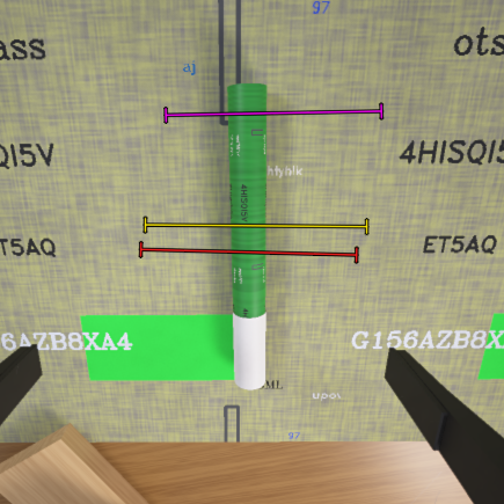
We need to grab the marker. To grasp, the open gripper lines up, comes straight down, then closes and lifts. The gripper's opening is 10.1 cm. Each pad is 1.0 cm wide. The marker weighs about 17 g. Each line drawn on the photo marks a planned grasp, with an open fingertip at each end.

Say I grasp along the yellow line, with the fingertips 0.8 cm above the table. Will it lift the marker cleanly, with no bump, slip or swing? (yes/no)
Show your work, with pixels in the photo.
Open fingertips: (145, 224) and (366, 226)
Way in: clear.
The fingers overlap it by 0.8 cm from their tips.
Width at the pads: 1.5 cm
Once gripped, the pads press on it head-on.
Weight: about 17 g
Center of mass: (248, 253), 1.3 cm horizontally from the middle of where it's gripped
The pads can hold that.
Answer: yes
